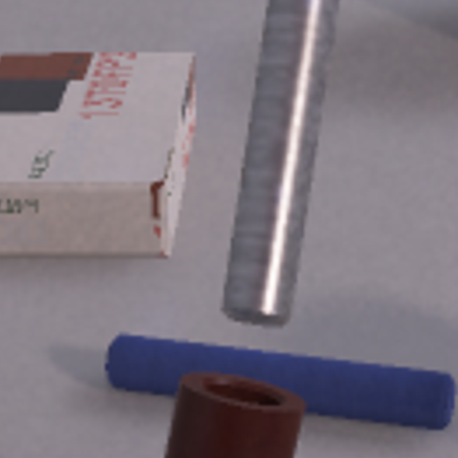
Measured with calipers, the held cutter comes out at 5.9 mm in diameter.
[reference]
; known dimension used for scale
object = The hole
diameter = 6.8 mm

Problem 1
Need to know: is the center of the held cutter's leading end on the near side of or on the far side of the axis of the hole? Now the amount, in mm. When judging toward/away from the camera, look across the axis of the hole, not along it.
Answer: 2.0 mm to the near side
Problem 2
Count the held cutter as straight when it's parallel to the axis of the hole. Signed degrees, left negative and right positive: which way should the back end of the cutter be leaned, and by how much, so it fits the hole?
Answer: +3°
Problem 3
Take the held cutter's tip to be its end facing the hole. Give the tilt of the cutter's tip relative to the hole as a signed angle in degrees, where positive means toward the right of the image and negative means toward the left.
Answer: +3°
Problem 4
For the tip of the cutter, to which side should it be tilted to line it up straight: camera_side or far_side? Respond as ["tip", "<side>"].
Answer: ["tip", "far_side"]
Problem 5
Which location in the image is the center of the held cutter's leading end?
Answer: (254, 321)
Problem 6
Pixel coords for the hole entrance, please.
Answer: (243, 391)
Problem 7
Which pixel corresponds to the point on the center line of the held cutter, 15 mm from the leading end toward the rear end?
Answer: (282, 142)
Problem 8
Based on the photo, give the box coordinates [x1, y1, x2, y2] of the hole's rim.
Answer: [204, 379, 281, 403]
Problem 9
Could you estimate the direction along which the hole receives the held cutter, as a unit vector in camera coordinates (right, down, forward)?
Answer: [-0.21, 0.92, 0.34]
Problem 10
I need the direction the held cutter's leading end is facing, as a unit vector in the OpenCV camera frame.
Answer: [-0.15, 0.99, 0.06]
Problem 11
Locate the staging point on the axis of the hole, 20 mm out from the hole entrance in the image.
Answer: (293, 158)
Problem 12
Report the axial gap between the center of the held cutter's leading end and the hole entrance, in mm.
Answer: 6.5
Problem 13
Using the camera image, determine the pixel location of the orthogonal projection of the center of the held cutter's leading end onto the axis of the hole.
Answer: (258, 318)
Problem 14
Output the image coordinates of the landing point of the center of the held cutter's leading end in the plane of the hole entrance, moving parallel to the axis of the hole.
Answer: (238, 395)
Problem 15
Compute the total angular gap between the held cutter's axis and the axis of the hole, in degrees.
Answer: 17
